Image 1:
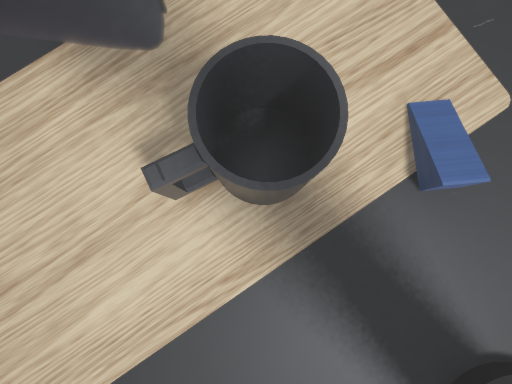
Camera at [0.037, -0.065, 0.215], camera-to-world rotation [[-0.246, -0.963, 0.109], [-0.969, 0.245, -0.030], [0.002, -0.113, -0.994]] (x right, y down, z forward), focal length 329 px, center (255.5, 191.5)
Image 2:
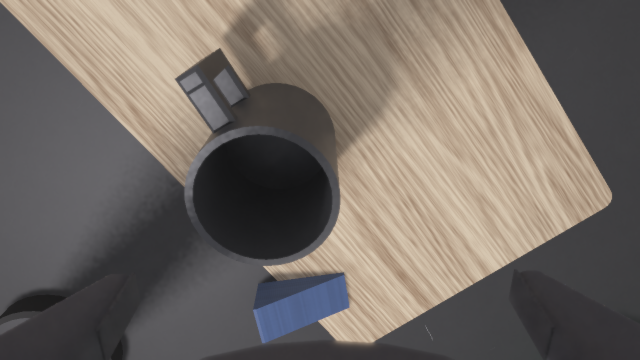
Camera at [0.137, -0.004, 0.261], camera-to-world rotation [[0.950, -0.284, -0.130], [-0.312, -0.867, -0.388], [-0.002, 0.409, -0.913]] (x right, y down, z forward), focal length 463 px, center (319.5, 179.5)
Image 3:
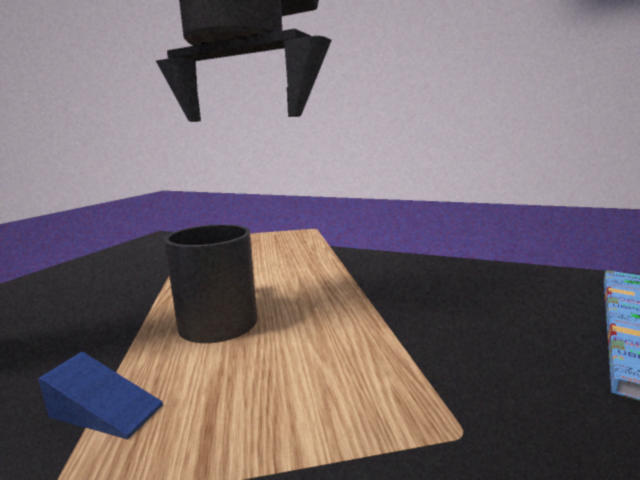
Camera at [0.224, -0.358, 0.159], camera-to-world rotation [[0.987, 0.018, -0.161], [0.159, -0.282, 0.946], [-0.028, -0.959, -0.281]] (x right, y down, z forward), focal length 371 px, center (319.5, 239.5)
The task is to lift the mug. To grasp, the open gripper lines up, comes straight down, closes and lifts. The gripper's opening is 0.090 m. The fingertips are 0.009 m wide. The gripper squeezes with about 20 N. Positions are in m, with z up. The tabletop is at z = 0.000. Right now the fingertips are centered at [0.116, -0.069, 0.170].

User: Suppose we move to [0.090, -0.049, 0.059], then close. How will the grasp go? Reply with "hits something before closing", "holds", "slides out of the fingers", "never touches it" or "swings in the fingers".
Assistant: holds

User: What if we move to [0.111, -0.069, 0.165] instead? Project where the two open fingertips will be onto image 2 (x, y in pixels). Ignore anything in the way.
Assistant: [126, 281] and [483, 278]

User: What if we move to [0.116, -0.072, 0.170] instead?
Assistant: [142, 293] and [512, 291]

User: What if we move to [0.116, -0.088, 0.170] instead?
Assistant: [172, 344] and [522, 342]

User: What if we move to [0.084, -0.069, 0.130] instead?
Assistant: [94, 237] and [368, 235]
